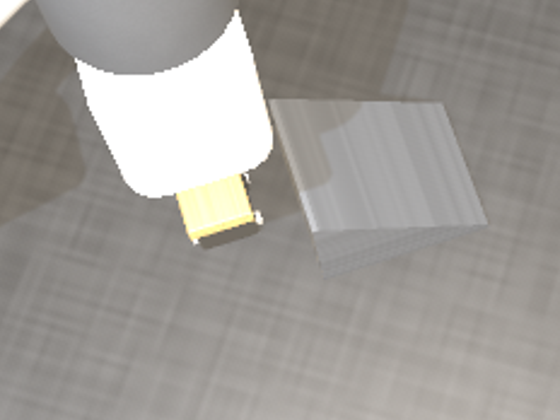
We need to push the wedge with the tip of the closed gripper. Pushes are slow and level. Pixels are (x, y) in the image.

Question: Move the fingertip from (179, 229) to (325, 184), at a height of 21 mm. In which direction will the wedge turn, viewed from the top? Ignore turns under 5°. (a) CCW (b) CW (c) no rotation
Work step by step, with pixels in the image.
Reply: In the image, it goes mostly right.
The center of mass is at (358, 181). Projected to the push's height, it's at (357, 175).
The push's line passes through the center of mass.
Pushing right, through the center of mass, slides it with almost no turn.
Answer: c
